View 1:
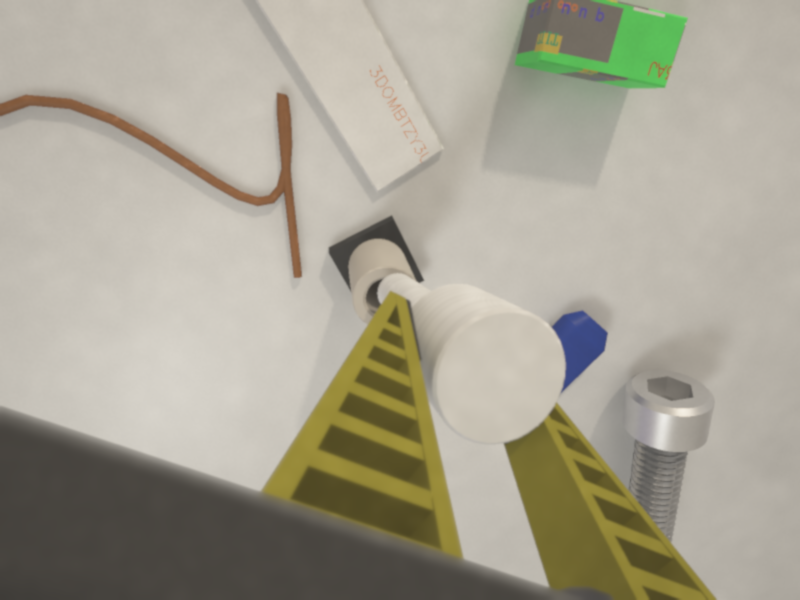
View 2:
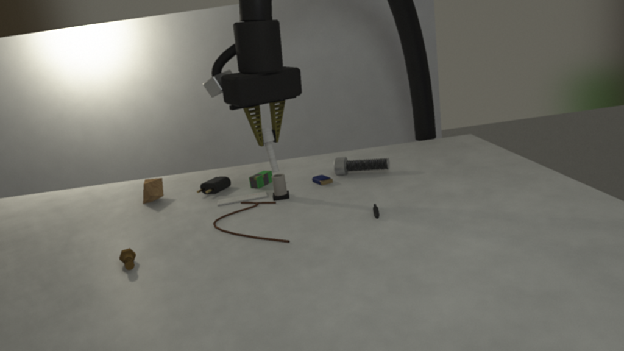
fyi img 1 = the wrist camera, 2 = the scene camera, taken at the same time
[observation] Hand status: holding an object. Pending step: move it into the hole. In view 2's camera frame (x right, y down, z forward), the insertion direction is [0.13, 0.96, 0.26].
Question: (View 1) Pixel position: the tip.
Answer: (396, 292)
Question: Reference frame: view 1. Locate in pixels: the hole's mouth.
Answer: (386, 298)
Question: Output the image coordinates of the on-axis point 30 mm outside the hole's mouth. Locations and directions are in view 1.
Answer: (400, 347)
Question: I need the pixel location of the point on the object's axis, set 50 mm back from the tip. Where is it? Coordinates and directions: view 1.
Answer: (459, 344)
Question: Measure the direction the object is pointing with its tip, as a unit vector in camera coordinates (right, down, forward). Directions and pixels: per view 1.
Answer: [-0.24, -0.20, 0.95]
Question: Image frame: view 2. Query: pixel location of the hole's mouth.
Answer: (277, 175)
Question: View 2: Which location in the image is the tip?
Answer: (275, 172)
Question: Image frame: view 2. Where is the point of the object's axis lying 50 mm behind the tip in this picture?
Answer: (267, 139)
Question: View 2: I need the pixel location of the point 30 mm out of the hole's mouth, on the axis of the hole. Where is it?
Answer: (274, 156)
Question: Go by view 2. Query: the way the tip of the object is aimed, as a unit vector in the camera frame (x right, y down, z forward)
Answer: [0.25, 0.96, 0.09]
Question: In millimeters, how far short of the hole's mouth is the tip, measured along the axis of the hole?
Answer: 5 mm
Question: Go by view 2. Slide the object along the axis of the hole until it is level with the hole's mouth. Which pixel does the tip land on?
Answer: (276, 175)
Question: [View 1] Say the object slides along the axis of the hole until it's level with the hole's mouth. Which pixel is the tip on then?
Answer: (394, 286)
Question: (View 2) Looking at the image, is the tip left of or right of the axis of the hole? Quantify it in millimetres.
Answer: left, 2 mm
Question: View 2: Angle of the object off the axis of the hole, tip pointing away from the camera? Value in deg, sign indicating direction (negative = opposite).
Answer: -10
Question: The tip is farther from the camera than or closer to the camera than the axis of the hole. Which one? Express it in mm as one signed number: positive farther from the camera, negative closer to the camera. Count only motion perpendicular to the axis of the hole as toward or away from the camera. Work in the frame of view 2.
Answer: 4
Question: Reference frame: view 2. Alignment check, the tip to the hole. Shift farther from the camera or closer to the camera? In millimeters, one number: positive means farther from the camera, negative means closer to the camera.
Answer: -4
